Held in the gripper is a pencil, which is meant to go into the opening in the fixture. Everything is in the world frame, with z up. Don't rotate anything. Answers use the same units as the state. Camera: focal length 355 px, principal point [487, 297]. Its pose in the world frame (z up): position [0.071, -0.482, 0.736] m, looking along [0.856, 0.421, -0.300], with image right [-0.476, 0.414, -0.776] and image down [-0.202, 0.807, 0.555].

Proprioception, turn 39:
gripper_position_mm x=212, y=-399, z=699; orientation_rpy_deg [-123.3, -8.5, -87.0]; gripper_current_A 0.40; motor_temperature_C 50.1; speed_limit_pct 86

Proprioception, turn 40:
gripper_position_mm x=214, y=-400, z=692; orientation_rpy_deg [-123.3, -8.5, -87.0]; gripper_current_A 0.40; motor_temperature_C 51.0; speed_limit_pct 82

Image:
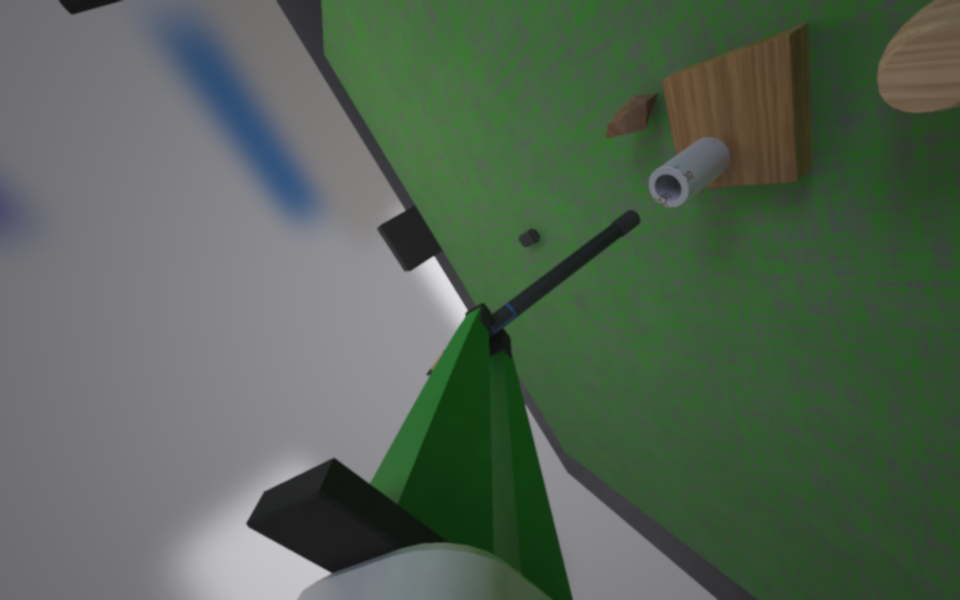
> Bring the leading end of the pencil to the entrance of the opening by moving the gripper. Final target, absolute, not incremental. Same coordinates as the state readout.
x=218, y=-400, z=658
